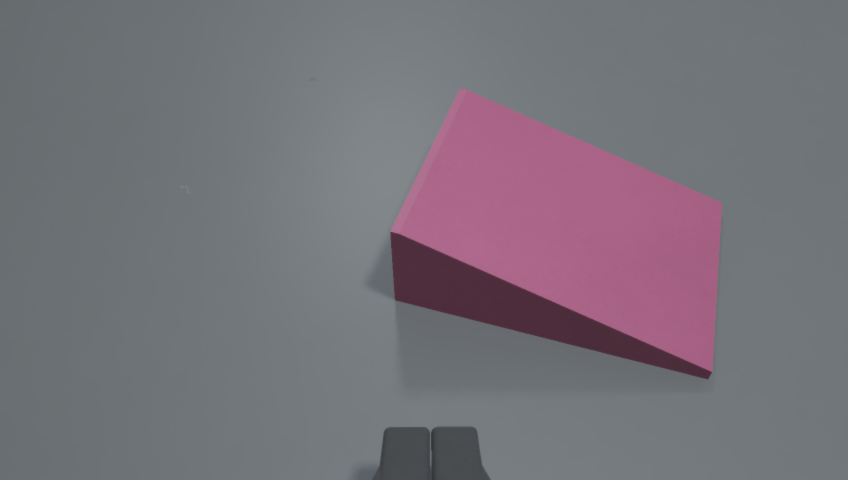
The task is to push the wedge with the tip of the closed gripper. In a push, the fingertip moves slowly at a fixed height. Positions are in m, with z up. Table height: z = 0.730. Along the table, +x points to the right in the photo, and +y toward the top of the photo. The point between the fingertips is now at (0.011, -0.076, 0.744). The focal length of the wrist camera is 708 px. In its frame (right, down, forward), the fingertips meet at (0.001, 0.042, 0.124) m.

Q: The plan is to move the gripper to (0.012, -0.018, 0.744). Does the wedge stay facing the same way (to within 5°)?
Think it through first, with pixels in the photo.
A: The push goes from (430, 479) to (437, 236).
In the photo, it goes mostly up.
The center of mass is at (532, 222). Projected to the push's height, it's at (534, 206).
The push's line passes left of the center of mass.
Pushing up, left of the center of mass, turns it clockwise.
Answer: No
